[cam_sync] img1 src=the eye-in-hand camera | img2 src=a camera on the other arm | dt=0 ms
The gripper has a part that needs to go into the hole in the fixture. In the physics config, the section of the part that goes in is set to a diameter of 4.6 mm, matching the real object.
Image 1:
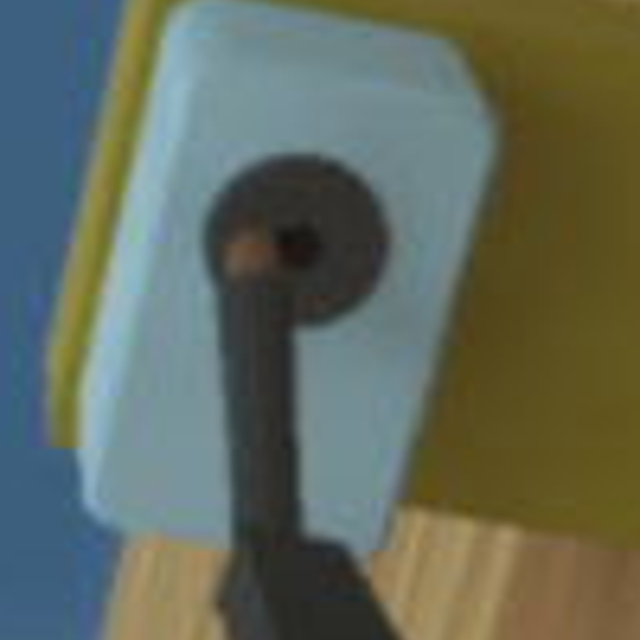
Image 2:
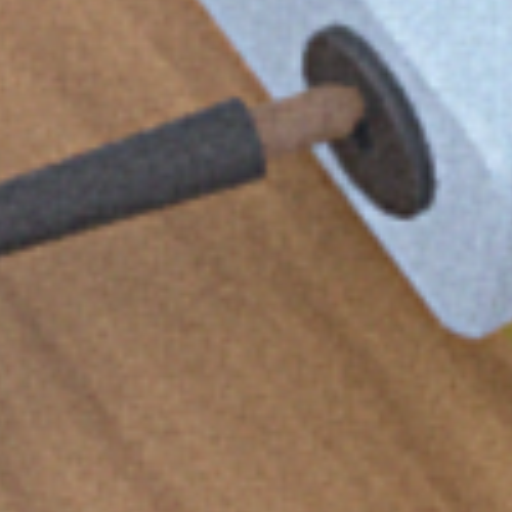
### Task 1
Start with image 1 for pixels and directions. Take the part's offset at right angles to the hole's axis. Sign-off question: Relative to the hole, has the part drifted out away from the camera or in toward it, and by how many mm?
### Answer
In toward the camera, 2.0 mm

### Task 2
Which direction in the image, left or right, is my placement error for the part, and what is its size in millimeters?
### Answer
Left, 4.0 mm

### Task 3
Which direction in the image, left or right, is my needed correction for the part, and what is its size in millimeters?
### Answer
Right, 4.0 mm

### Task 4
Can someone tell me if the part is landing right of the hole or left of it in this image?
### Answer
It's landing left of it.

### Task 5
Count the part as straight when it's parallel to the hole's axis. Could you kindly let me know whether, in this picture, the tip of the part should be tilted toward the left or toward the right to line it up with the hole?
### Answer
The tip should be tilted toward the left.

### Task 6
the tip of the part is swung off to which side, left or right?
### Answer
right

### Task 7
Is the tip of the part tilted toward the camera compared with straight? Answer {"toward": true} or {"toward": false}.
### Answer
{"toward": true}

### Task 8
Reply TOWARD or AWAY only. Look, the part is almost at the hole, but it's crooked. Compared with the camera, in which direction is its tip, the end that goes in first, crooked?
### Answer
TOWARD
